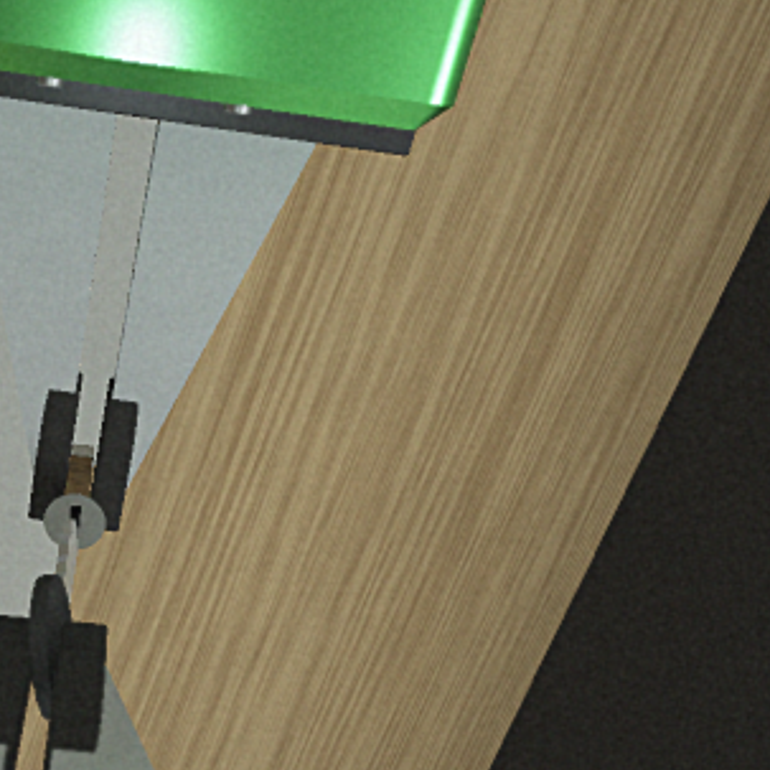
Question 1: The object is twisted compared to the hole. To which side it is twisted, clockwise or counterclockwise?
Counterclockwise
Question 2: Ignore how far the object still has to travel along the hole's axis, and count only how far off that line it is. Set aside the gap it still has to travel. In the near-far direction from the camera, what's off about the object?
It's too near the camera.
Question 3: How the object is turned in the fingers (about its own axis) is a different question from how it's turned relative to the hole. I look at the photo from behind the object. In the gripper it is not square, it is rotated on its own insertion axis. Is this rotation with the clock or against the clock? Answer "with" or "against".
against
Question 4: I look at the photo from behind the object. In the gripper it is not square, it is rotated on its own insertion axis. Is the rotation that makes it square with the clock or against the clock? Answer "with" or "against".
with
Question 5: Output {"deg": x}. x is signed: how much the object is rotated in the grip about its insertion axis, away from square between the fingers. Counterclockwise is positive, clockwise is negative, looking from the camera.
{"deg": 12}
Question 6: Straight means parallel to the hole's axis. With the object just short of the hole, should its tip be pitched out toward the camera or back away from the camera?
Back away from the camera
